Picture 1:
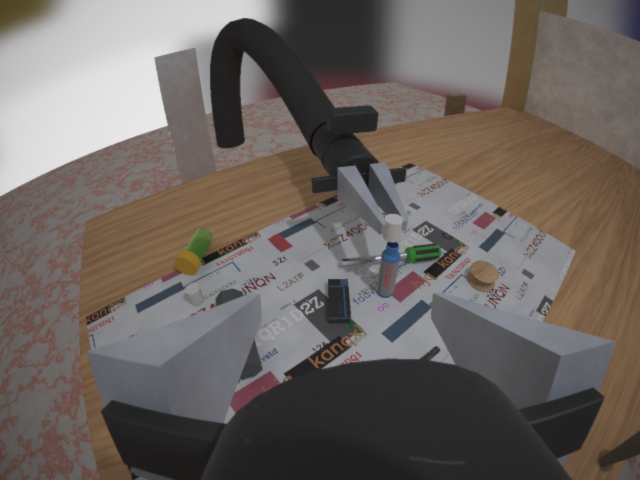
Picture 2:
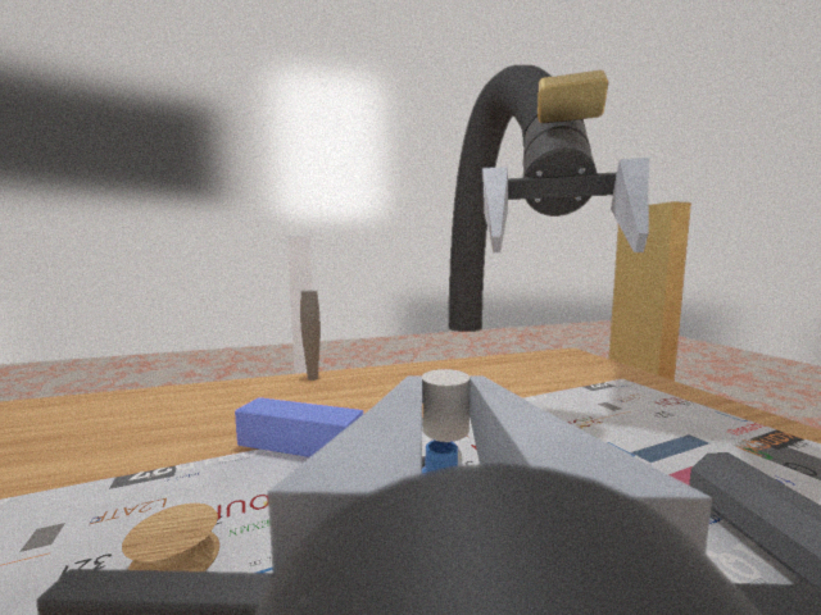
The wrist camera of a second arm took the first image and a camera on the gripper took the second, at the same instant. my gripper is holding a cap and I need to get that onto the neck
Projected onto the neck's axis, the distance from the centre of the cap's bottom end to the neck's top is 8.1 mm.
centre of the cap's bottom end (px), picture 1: (391, 236)
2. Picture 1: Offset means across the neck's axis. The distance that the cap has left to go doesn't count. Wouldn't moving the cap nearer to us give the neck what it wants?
Yes
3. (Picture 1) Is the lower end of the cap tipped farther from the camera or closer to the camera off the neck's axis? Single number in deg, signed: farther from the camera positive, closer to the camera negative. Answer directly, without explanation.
-1
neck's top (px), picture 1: (392, 244)
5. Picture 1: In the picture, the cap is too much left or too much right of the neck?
Too much left
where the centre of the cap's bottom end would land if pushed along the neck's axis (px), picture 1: (390, 243)
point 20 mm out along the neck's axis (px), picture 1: (395, 228)
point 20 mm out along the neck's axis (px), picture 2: (441, 398)
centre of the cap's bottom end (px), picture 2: (445, 430)
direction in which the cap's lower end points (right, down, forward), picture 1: [0.02, 0.78, 0.62]
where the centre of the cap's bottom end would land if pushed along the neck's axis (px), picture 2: (445, 450)
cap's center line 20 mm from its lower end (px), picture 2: (445, 381)
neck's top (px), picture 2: (441, 446)
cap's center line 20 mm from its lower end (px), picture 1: (393, 220)
